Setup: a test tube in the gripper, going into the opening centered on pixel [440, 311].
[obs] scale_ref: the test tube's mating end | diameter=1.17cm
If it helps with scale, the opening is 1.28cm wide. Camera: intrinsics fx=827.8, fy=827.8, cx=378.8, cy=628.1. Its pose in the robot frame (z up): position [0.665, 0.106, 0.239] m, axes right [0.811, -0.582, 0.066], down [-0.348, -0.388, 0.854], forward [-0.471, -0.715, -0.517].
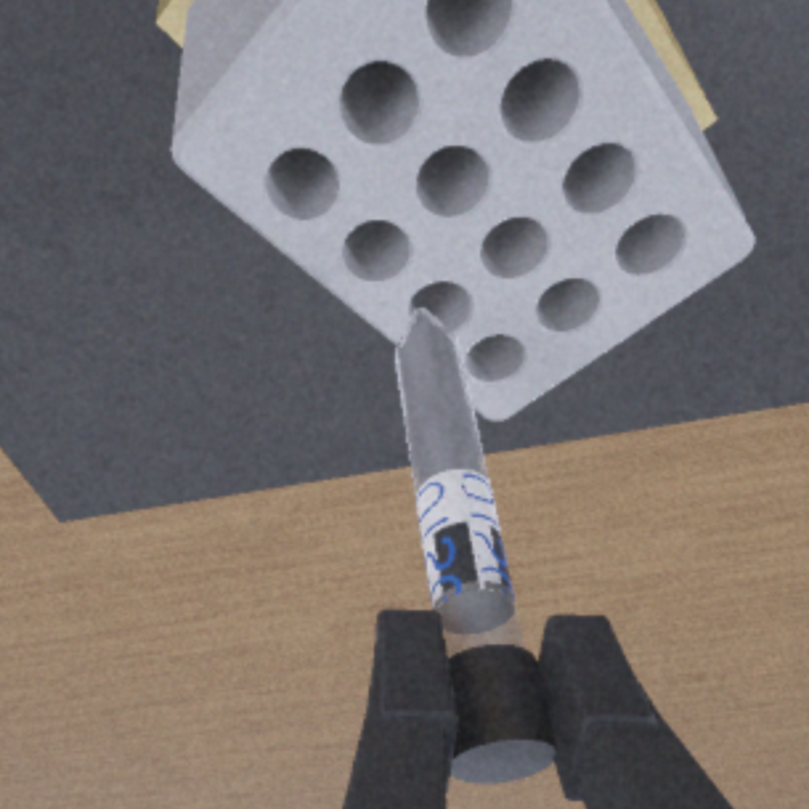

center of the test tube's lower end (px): (420, 314)
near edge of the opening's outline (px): (436, 284)
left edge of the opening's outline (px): (408, 317)
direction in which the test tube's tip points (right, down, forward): [-0.09, -0.84, 0.53]
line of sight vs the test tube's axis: 38 degrees
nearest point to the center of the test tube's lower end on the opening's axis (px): (446, 352)
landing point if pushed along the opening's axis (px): (414, 272)
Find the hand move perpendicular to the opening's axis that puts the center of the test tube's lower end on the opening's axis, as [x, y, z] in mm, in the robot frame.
[-0.8, -10.6, 0.0]
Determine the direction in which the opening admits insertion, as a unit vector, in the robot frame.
[0.00, 0.00, -1.00]
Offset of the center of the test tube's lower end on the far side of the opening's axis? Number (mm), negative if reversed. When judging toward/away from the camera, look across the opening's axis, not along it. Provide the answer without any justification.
-10
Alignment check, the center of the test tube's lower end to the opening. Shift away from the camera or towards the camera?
away
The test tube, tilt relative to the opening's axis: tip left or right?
left
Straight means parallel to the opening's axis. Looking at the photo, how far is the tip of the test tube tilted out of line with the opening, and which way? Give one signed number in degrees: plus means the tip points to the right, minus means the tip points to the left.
-2°
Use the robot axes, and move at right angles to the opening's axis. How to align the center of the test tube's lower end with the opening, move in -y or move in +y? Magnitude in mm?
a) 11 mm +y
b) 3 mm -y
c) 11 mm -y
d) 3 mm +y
c
